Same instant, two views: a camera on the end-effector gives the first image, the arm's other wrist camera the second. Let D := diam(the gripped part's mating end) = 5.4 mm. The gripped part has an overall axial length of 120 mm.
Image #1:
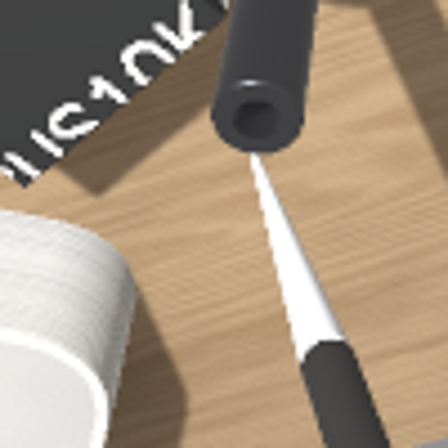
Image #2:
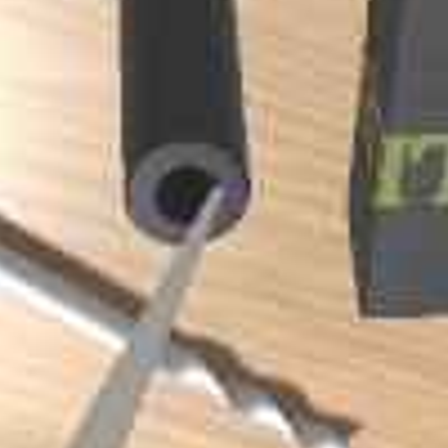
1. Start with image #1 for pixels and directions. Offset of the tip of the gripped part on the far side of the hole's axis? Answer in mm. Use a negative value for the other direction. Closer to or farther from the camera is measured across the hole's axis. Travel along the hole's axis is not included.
4
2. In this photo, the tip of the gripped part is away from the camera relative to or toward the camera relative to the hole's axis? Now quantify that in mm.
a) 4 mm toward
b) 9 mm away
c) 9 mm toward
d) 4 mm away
d
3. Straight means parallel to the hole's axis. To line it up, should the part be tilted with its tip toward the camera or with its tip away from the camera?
Tilt it 15.5° with its tip toward the camera.
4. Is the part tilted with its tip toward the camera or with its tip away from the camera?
It's tilted 15.5° with its tip away from the camera.
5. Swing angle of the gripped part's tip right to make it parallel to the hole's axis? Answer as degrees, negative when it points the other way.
12.1
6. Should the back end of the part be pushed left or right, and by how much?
Left, 12.1°
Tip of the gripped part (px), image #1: [255, 157]
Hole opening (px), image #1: [257, 119]
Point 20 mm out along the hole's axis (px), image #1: [240, 223]
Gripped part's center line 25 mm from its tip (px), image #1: [287, 249]
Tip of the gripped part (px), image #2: [217, 192]
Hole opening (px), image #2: [186, 195]
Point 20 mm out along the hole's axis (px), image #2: [195, 349]
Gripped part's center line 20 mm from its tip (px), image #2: [148, 339]
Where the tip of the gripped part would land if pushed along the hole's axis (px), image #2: [216, 171]
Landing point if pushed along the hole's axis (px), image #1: [257, 142]
